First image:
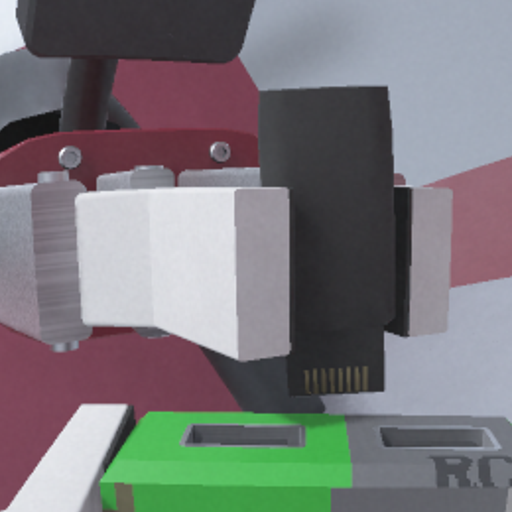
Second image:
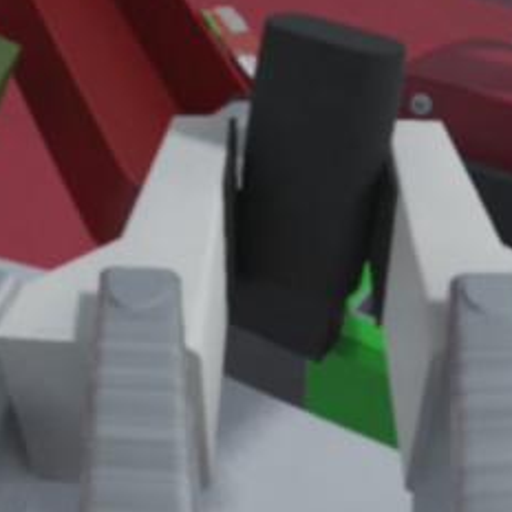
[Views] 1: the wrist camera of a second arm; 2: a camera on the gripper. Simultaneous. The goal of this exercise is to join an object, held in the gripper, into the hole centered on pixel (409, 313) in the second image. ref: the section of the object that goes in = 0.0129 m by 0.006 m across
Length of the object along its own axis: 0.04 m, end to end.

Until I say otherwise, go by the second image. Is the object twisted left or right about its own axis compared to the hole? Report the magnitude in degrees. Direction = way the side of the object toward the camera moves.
Right, 2 degrees
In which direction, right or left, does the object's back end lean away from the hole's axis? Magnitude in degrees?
Right, 7 degrees
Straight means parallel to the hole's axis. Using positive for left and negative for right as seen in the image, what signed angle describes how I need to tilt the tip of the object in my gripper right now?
-7°
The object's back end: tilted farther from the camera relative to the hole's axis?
Yes
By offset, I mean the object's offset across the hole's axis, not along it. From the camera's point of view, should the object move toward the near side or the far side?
Toward the far side.
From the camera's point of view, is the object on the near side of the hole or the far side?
The near side.
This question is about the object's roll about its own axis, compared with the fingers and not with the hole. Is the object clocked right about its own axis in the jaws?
No
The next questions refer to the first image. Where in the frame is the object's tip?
(335, 386)
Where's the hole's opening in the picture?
(244, 435)
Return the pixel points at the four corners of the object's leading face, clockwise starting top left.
(288, 380), (379, 374), (384, 392), (288, 398)
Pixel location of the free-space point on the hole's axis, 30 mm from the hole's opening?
(242, 181)
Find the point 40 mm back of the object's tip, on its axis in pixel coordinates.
(323, 87)
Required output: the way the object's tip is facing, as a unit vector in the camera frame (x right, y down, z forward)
[0.04, 0.88, 0.46]
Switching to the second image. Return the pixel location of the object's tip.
(284, 333)
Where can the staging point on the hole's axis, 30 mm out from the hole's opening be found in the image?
(432, 119)
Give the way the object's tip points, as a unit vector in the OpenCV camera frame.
[-0.14, 0.90, 0.42]
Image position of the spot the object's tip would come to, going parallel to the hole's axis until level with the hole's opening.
(284, 345)
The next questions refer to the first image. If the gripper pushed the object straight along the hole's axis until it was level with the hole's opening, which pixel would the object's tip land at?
(334, 400)
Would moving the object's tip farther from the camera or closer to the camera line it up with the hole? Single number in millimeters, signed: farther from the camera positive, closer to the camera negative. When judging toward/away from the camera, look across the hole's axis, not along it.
-13.8
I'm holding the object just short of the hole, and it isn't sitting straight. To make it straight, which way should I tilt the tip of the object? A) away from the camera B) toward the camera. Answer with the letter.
B
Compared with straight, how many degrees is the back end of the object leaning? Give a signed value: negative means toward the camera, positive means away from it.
-8°
